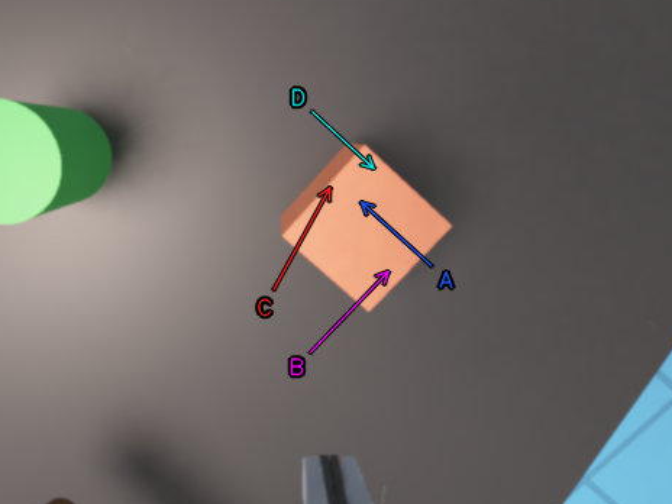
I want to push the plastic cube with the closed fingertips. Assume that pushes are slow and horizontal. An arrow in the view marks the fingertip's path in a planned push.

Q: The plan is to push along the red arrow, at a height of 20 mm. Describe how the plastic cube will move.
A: It slides, and turns clockwise by about 45° (seen from above).
